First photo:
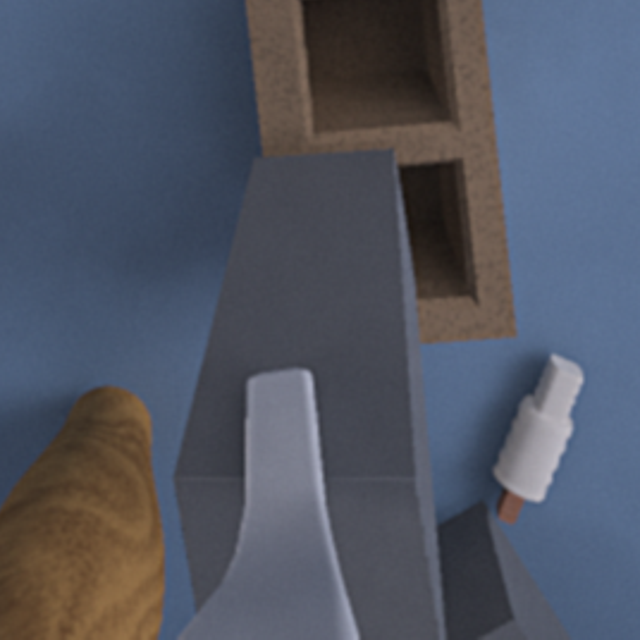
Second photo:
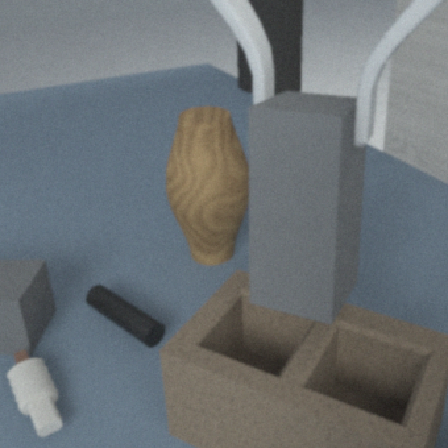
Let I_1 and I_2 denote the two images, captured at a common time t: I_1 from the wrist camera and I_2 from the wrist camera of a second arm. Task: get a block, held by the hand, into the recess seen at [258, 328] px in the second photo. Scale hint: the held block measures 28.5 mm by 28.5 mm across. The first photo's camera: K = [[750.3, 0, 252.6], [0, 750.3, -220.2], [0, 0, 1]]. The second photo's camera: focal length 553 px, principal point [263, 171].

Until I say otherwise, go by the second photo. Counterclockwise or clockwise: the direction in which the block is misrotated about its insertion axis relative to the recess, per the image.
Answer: counterclockwise
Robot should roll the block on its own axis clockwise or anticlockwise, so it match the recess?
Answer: clockwise
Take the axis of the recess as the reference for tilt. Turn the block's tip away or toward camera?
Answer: away
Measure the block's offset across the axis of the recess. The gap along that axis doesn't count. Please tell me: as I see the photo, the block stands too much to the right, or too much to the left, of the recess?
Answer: Too much to the right
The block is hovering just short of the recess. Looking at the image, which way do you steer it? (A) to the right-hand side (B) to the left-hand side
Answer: B
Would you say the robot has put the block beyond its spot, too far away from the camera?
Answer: Yes
